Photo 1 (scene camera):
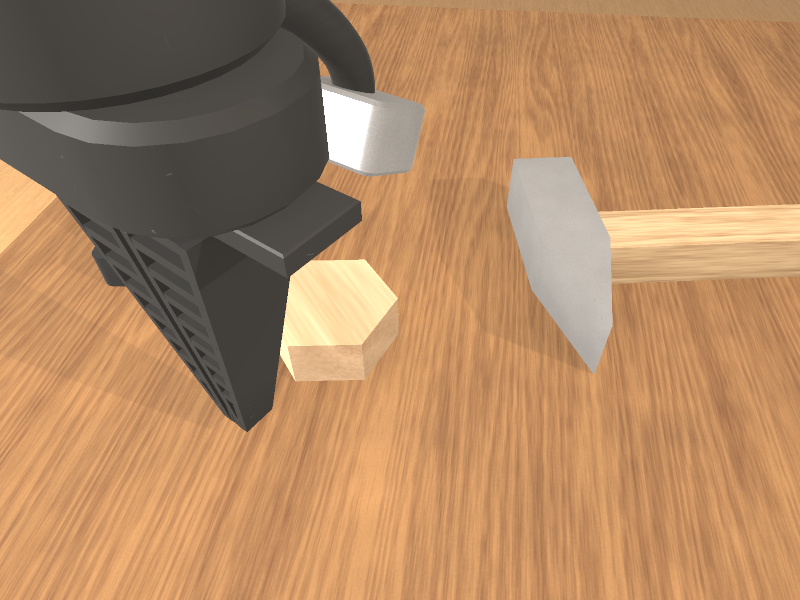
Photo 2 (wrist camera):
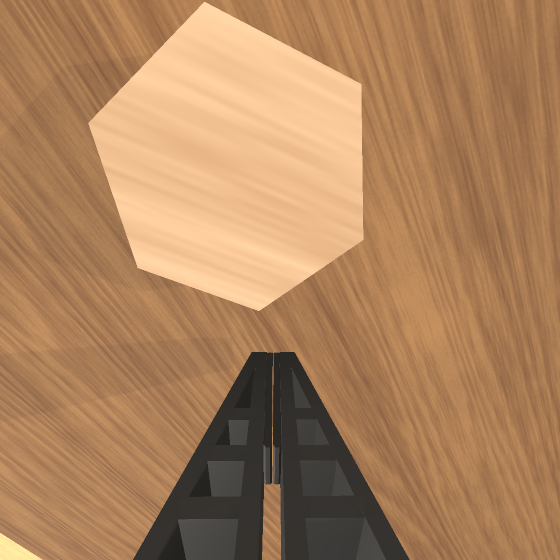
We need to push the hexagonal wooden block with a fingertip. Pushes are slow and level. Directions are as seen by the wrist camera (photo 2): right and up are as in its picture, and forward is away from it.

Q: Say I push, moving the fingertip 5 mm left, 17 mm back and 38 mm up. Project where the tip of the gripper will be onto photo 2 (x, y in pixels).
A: [250, 241]

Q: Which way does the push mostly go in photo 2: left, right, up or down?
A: up

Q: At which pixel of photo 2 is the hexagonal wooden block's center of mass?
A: [242, 180]

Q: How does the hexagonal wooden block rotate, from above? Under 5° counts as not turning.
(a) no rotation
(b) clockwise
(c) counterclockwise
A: a

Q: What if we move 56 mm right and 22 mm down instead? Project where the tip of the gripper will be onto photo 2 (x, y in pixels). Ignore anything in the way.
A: [451, 440]
